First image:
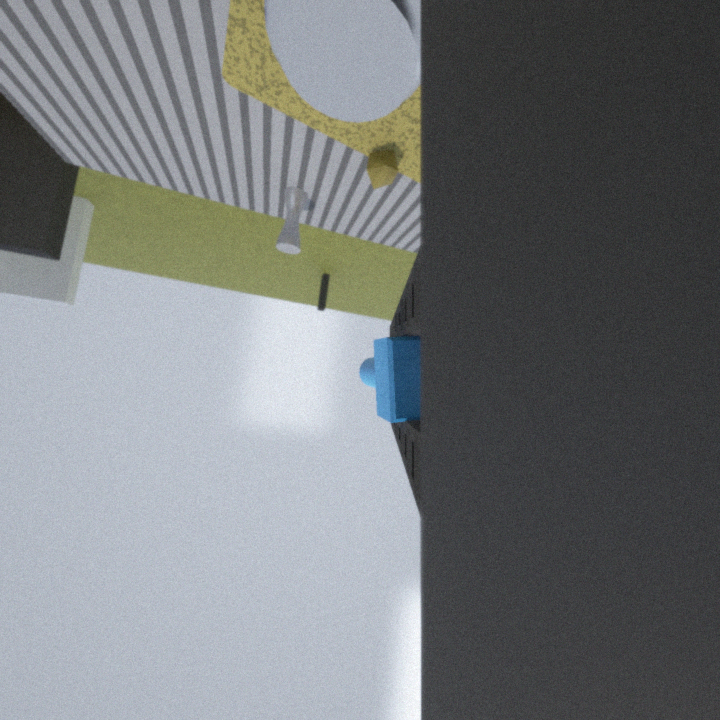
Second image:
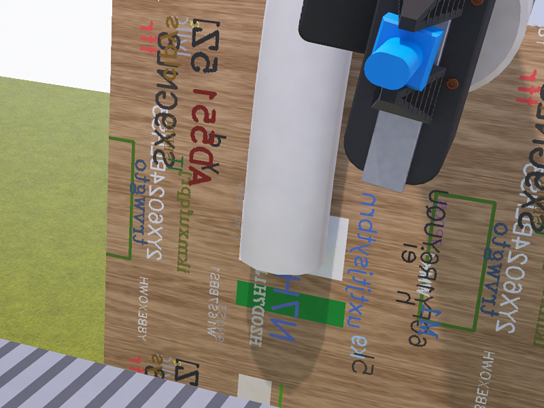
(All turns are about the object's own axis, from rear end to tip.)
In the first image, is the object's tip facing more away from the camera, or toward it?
away
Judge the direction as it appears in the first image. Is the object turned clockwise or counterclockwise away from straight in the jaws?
counterclockwise
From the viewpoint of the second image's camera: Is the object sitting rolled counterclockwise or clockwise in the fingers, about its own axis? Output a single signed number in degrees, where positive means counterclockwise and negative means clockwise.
-3
